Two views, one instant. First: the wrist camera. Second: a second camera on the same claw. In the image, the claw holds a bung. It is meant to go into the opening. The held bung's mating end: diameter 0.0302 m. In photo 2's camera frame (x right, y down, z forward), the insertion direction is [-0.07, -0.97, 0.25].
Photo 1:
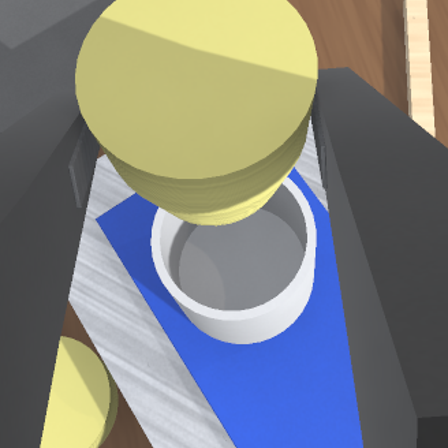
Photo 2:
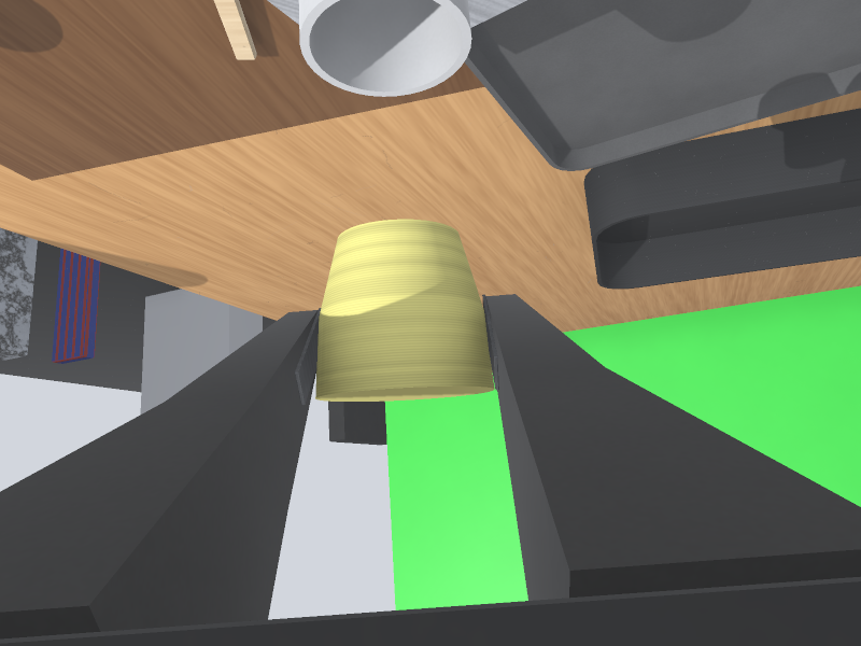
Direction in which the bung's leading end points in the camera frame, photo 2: [-0.06, -0.98, 0.18]
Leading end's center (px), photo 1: (213, 159)
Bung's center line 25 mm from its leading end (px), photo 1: (199, 82)
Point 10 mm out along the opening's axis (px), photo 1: (229, 222)
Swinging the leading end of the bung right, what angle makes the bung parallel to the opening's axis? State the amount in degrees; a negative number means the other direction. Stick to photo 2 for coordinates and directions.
-1
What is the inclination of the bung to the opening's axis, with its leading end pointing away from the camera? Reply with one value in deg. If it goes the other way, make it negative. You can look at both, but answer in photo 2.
-4
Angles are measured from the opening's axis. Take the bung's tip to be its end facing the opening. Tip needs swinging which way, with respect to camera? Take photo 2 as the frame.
Away from the camera.
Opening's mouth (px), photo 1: (233, 236)
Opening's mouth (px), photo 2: (386, 46)
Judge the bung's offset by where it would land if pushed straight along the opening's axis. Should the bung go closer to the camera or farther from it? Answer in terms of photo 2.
Closer
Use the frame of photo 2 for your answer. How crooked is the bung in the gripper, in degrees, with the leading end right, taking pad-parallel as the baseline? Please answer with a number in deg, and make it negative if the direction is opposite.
1
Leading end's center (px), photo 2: (398, 239)
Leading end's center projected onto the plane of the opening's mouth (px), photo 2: (387, 52)
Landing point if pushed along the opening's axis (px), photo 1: (232, 227)
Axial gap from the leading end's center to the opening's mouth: 41 mm
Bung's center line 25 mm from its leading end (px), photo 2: (404, 371)
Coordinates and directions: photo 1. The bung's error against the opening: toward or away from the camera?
Away
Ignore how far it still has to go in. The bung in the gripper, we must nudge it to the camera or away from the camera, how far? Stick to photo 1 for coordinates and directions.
To the camera, 2 mm.
